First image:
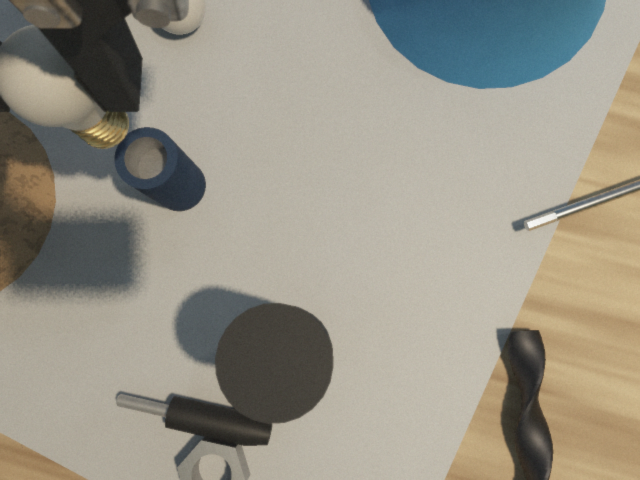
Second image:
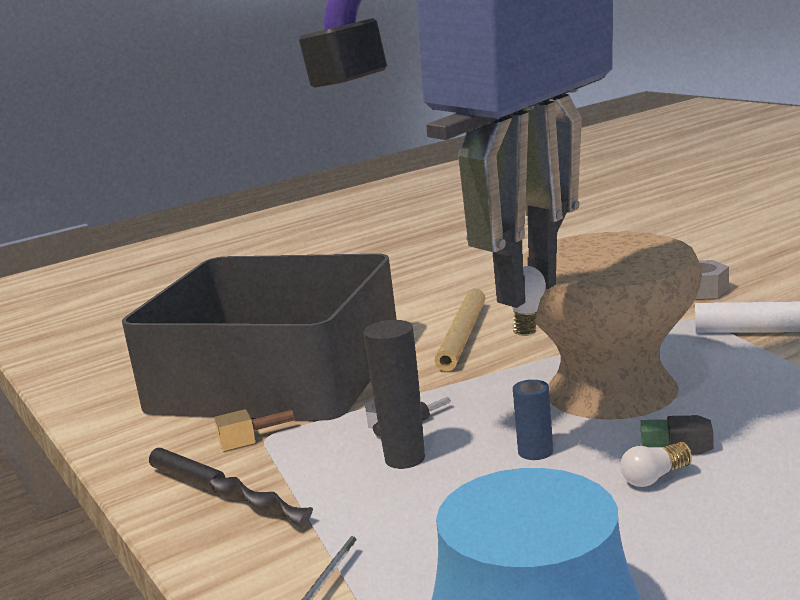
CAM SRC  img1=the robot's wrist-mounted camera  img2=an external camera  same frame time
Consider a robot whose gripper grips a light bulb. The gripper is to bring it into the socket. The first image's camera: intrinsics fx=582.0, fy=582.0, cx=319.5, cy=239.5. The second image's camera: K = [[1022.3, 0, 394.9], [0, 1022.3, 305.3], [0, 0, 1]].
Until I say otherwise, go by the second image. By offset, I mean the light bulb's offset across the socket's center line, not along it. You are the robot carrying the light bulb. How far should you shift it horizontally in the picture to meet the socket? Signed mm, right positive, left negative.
+0.9 mm
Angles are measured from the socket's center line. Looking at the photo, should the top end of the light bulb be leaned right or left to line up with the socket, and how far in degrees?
Left, 6°
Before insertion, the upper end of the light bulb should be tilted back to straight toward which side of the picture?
Left
